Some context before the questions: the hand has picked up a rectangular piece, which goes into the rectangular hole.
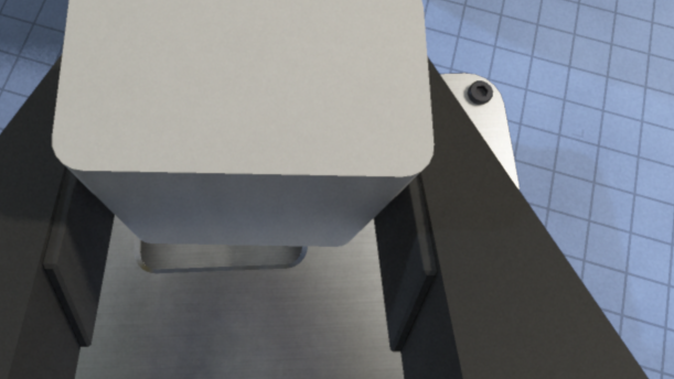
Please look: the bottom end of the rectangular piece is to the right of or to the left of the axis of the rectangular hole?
Right
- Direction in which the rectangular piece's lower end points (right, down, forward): [-0.02, 0.33, 0.94]
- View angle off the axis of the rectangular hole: 11.7 degrees
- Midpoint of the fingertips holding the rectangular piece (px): (246, 97)
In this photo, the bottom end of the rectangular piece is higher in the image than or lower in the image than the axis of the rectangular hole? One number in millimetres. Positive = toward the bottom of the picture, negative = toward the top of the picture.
3
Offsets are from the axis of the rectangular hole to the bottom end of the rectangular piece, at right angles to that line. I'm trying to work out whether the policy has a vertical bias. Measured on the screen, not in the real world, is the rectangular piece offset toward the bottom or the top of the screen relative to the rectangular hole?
Bottom
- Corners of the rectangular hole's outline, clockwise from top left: (140, 171), (298, 166), (304, 262), (138, 269)
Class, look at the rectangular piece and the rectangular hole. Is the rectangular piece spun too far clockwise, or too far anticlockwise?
clockwise
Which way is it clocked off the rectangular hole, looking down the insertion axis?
Clockwise
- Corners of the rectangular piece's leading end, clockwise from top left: (140, 118), (352, 123), (356, 247), (131, 243)
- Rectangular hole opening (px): (220, 216)
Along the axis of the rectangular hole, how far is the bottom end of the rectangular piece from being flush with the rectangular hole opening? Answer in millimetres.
Can't tell exactly from nearly end-on: roughly 32 to 47 mm. A look from the side would help.
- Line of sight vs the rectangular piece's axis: 13.5 degrees
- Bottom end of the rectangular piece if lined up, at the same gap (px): (209, 158)
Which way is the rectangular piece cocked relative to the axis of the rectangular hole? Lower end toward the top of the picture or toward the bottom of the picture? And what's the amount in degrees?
Up, 1.0 degrees
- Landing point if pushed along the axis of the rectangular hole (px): (246, 233)
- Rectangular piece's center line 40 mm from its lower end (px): (245, 75)
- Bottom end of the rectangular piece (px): (245, 181)
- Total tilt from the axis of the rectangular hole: 1.0 degrees
